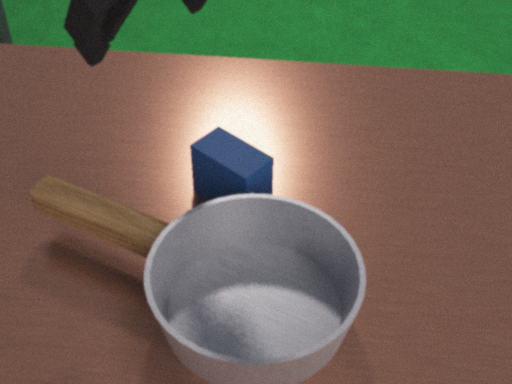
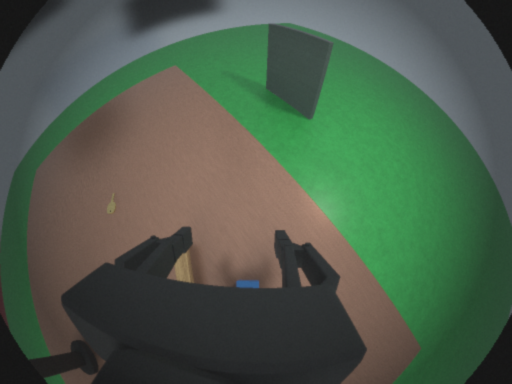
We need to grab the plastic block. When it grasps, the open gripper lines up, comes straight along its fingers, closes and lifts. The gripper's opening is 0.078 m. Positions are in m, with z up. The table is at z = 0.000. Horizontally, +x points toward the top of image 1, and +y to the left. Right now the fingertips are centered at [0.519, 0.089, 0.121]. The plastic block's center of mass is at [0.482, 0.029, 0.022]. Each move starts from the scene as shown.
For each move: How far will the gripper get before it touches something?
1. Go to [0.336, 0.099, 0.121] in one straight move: All the way
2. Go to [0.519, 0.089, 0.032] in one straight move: All the way
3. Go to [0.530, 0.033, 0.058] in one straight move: All the way
